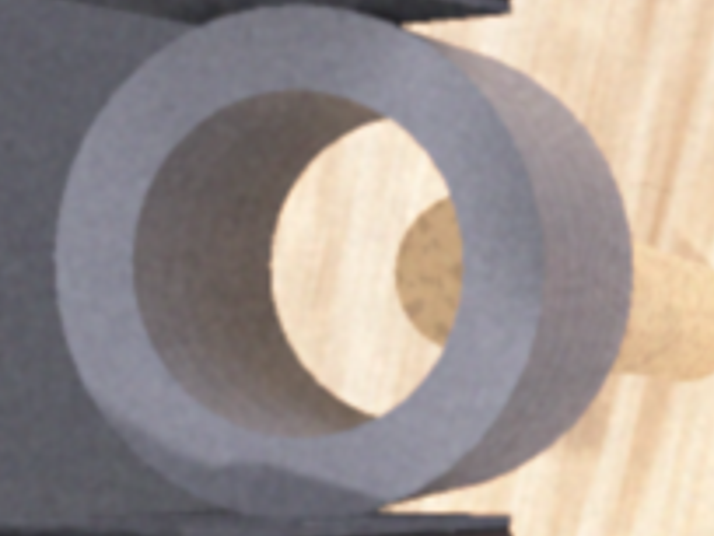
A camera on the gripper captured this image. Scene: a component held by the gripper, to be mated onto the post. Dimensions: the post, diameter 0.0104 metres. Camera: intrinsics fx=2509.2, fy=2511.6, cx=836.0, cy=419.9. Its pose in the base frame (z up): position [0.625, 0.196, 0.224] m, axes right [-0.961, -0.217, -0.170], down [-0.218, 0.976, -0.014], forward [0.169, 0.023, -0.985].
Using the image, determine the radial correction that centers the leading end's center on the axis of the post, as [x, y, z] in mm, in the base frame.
[-3.3, -0.6, 0.0]

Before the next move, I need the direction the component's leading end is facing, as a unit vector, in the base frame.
[0.02, -0.06, -1.00]

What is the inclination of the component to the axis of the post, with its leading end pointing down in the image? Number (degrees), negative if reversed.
-3

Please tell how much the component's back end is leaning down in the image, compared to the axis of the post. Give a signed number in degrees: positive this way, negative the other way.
3

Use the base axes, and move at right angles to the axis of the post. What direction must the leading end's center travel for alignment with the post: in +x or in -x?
-x

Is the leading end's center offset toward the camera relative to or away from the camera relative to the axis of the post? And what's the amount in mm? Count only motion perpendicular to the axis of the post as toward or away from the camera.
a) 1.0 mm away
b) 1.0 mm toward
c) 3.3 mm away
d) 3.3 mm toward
c

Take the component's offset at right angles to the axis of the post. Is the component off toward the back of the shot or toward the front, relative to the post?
Toward the back
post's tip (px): (472, 272)
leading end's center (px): (416, 269)
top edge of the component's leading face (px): (461, 47)
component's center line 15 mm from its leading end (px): (331, 265)
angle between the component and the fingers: 20°
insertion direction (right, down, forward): [0.17, 0.01, 0.99]
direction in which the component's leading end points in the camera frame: [0.17, -0.04, 0.99]
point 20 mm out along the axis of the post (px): (360, 246)

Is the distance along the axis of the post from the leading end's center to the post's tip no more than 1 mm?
yes
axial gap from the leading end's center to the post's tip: 1.0 mm
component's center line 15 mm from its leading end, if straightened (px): (329, 250)
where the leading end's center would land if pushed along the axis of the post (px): (421, 270)
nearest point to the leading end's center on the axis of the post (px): (467, 271)
